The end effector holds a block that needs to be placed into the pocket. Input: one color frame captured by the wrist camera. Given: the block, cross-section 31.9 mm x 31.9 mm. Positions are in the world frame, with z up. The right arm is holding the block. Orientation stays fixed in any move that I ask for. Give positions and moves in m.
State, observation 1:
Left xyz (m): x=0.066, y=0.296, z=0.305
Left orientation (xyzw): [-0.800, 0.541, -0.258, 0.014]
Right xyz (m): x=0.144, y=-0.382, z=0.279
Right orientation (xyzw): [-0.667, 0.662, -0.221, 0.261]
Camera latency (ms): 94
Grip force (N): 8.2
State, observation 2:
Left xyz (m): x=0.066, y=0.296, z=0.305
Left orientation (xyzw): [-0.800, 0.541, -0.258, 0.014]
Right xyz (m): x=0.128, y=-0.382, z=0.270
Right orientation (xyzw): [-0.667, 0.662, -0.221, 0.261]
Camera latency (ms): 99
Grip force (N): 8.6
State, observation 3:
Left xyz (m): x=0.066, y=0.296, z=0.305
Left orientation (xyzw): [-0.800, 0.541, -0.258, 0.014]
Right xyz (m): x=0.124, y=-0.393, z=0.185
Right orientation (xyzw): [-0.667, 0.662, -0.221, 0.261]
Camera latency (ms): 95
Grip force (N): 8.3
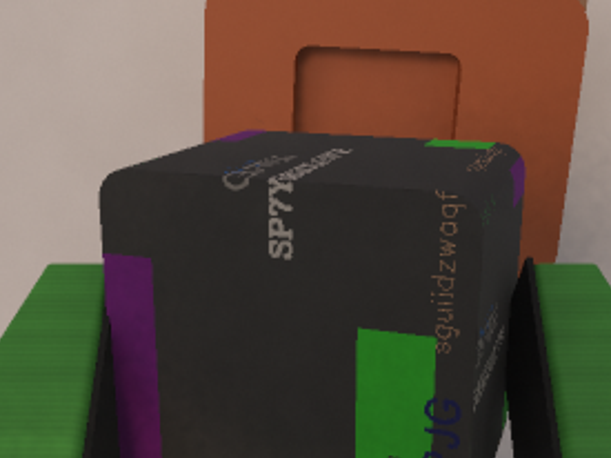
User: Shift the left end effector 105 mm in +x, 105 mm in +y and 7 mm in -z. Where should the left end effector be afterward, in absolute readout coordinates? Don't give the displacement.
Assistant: x=0.171, y=0.401, z=0.298
